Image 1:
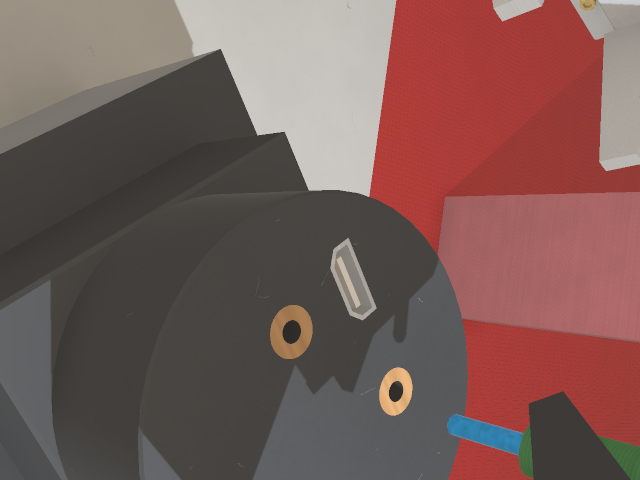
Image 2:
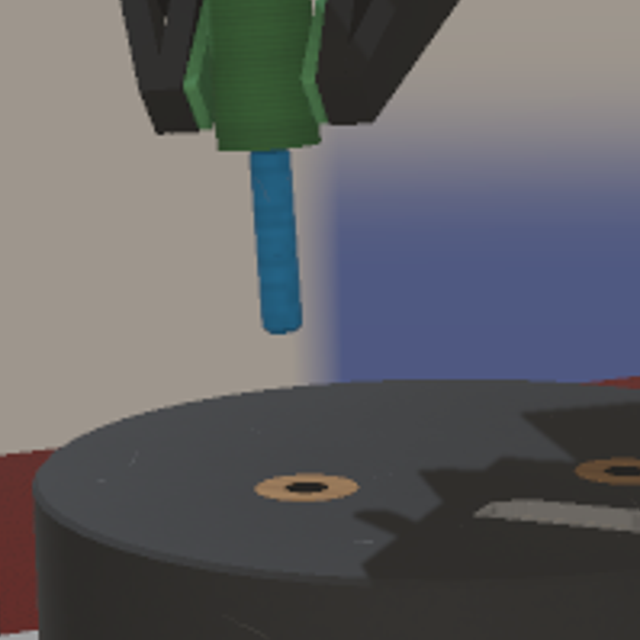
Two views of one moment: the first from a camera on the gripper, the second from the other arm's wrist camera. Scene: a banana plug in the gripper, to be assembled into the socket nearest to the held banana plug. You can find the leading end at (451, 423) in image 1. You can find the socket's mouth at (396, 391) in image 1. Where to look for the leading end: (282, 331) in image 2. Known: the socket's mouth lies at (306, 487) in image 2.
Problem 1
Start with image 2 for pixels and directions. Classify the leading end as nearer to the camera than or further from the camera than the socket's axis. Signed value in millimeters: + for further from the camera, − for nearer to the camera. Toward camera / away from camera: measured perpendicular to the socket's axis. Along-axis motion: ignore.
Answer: 3.0
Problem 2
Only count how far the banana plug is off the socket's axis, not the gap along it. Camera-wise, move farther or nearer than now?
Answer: Nearer
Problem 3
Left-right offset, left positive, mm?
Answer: 1.9 mm
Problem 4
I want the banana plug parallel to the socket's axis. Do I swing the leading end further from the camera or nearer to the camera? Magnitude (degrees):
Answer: Further, 1 degree
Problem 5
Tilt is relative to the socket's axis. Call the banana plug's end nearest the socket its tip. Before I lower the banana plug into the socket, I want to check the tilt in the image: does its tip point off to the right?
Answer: Yes
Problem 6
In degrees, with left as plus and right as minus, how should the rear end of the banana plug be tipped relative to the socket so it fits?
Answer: -3°
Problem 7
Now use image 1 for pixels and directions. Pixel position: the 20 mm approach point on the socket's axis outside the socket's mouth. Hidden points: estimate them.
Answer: (473, 410)
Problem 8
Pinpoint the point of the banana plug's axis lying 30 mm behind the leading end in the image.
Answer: (599, 467)
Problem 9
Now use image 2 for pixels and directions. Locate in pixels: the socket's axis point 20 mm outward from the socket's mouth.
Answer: (302, 283)
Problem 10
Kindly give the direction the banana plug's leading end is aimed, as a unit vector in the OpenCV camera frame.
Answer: [0.07, 0.99, 0.15]
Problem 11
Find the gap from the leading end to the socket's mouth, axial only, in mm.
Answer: 14.8 mm
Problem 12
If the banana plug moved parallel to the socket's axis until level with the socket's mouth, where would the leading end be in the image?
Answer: (286, 480)
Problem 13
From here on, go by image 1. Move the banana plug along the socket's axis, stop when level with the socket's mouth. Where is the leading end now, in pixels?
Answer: (395, 408)
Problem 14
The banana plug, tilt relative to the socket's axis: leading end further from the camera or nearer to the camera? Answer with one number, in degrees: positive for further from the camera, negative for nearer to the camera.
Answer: -3
